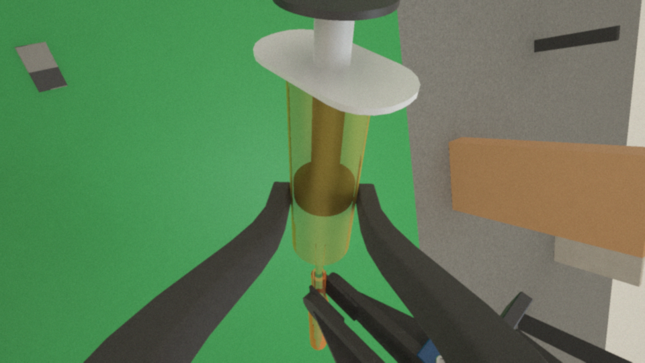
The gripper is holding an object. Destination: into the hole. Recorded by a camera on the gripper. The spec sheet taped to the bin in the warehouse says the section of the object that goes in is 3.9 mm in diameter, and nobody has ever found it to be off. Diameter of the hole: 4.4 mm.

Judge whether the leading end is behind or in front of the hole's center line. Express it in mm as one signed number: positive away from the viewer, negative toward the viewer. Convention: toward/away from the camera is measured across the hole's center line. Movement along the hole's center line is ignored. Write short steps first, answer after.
Leading end at [318, 271], hole at [318, 273]
Gap along the axis ≈ 13.8 mm
Pushed straight in, it lands at [318, 285]
Its miss has a component of 11.3 px toward the viewer
Scale that way ≈ 2.06 px/mm
Offset = 11.3 / 2.06 = 5.5 mm
Answer: -5.5
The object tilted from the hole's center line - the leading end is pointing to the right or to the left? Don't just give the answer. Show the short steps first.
Leading end at [318, 271]
50 mm back along its center line: [323, 188]
If it were straight, that would be at [319, 198]
The difference has a component of 4.5 px to the right
At about 3.18 px/mm, that's 4.5 / 3.18 = 1.4 mm
Its back end leans asin(1.4 / 50) = 2° that way, so its leading end points to the left
Answer: Left
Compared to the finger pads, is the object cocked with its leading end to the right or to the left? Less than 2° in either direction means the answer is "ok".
ok
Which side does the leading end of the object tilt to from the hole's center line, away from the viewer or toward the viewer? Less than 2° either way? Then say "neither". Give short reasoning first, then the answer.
Leading end at [318, 271]
50 mm back along its center line: [323, 188]
If it were straight, that would be at [319, 198]
The difference has a component of 9.6 px away from the viewer
At about 2.48 px/mm, that's 9.6 / 2.48 = 3.9 mm
Its back end leans asin(3.9 / 50) = 4° that way, so its leading end points toward the viewer
Answer: Toward
